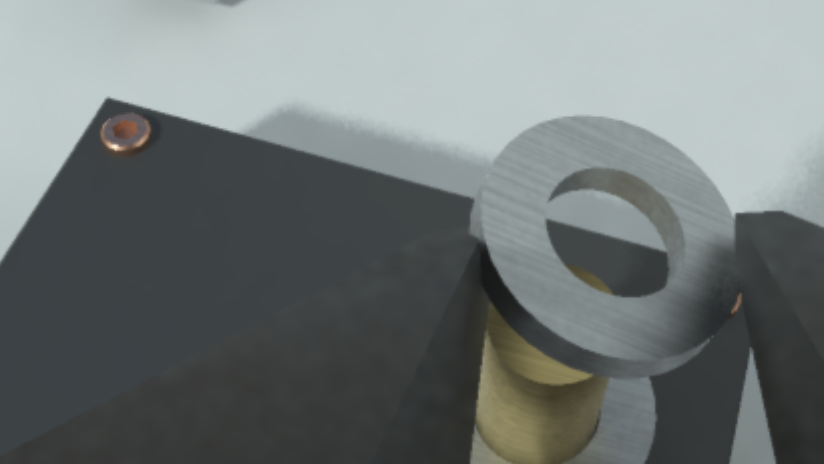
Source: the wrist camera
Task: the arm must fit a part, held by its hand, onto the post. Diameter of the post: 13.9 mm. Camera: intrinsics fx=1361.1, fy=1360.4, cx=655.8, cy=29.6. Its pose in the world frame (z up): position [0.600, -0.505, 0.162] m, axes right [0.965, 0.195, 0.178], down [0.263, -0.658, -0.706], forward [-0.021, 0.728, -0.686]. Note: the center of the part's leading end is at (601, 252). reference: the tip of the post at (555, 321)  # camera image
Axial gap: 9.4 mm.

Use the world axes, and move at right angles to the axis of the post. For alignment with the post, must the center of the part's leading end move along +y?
no
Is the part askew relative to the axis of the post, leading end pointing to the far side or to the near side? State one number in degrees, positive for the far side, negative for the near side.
-3
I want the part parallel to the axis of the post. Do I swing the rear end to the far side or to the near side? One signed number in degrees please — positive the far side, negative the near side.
-3
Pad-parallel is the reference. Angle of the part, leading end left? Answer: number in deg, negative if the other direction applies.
23
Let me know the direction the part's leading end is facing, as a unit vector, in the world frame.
[-0.22, 0.02, -0.97]
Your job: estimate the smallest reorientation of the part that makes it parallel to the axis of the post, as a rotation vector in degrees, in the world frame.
[3, -13, -1]
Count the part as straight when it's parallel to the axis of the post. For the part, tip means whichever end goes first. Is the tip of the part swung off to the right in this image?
No.
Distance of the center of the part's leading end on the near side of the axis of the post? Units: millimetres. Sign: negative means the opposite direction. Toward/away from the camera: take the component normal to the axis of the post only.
-3
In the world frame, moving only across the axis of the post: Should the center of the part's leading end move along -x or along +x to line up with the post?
-x
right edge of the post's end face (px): (621, 336)
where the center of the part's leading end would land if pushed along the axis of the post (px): (589, 300)
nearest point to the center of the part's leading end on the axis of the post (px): (565, 273)
